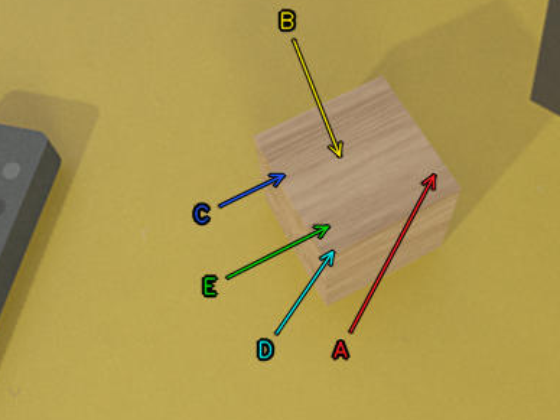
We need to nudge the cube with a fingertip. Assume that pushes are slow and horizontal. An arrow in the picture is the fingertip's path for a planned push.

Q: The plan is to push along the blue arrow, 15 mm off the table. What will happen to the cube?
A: It slides, and turns clockwise by about 30° (seen from above).
